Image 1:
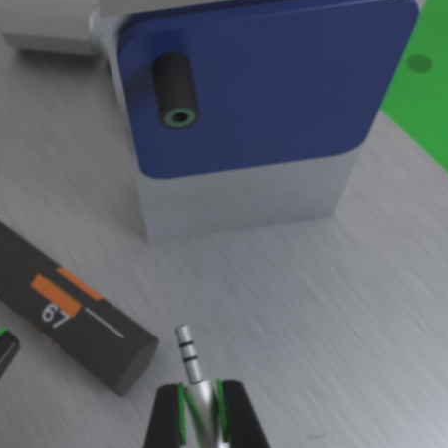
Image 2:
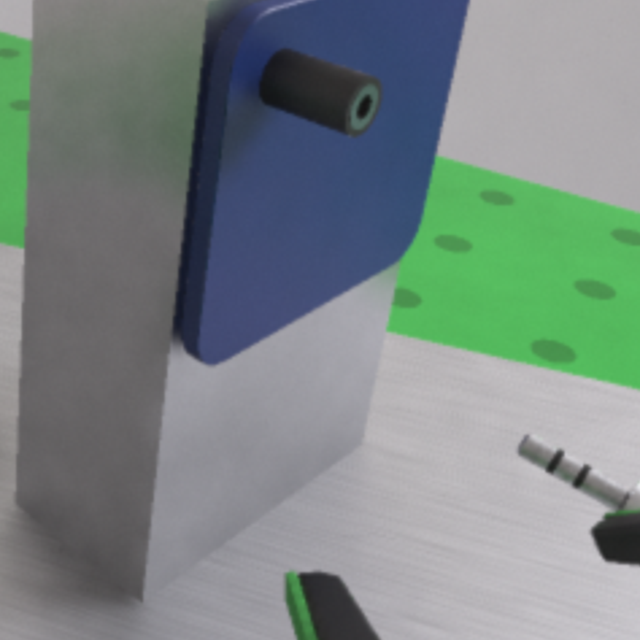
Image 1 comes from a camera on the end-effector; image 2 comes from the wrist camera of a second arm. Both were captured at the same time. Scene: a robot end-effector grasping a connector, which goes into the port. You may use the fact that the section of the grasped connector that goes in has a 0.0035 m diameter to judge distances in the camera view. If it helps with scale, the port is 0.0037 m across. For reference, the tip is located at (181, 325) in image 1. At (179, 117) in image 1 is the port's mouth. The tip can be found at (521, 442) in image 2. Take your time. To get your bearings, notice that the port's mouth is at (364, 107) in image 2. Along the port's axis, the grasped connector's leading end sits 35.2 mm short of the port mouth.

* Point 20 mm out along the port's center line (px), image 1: (193, 197)
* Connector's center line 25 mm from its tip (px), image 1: (210, 433)
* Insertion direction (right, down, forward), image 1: [-0.12, -0.87, 0.47]
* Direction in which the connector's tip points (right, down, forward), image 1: [-0.26, -0.91, 0.32]
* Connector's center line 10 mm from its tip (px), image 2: (595, 484)
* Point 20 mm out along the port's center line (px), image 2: (495, 153)
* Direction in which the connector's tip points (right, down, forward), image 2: [-0.75, -0.46, 0.47]
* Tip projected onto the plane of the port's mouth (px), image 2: (302, 330)
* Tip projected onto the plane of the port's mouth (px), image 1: (163, 199)

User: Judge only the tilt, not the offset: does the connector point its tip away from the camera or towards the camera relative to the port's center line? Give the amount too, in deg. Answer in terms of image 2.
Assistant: Towards, 11°

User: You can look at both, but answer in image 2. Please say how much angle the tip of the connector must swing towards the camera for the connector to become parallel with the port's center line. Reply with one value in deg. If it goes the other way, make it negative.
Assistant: -11

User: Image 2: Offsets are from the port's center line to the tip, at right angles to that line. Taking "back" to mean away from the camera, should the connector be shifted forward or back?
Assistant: forward

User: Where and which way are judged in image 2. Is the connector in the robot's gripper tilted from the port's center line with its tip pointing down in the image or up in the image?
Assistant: Up

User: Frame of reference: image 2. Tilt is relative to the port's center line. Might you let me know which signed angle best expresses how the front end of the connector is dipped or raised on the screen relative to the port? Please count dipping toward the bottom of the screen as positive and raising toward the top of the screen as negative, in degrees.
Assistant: -4°

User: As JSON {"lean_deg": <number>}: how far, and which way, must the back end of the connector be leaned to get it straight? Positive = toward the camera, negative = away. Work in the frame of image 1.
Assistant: {"lean_deg": 9}

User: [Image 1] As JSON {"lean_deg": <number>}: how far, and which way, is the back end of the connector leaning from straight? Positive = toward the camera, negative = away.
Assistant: {"lean_deg": -9}
